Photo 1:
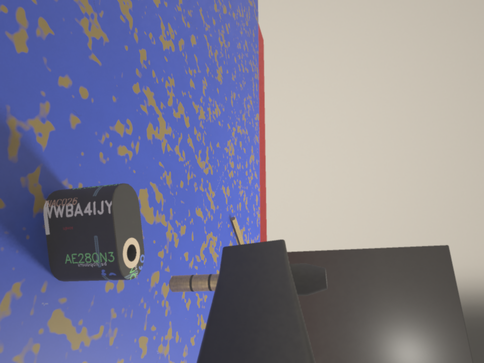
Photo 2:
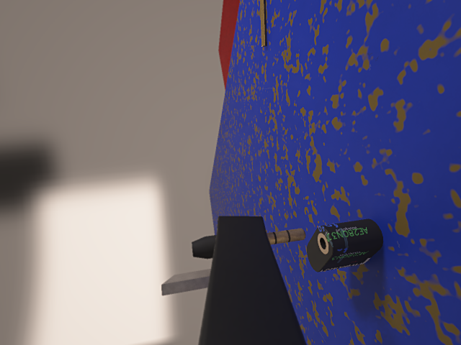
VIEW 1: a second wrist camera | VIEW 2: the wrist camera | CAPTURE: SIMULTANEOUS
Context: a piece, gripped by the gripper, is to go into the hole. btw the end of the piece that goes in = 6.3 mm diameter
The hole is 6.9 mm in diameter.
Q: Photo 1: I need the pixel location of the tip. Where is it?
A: (171, 283)

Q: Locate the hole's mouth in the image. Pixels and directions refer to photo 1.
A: (131, 252)

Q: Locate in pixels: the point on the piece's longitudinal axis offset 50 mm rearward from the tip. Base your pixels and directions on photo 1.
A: (297, 279)

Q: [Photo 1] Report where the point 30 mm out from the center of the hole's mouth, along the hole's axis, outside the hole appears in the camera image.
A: (200, 249)

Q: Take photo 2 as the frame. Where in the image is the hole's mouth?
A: (323, 243)

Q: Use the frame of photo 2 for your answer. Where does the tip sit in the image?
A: (303, 233)

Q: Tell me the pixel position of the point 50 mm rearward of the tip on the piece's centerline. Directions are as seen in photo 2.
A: (212, 246)

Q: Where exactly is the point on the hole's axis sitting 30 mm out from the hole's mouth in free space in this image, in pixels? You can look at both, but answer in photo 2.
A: (274, 251)

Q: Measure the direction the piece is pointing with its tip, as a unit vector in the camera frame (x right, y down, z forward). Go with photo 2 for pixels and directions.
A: [0.98, -0.10, 0.14]

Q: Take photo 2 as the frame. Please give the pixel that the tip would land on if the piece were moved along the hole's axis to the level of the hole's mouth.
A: (329, 229)

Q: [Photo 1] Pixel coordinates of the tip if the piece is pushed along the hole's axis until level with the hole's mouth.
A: (137, 284)

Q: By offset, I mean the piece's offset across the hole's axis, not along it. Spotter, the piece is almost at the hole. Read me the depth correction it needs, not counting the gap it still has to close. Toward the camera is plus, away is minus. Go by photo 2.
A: -12 mm

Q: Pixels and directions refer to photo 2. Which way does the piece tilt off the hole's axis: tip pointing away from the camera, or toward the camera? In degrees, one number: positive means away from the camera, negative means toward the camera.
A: -1

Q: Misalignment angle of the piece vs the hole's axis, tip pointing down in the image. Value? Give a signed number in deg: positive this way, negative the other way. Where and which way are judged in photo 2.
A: 1
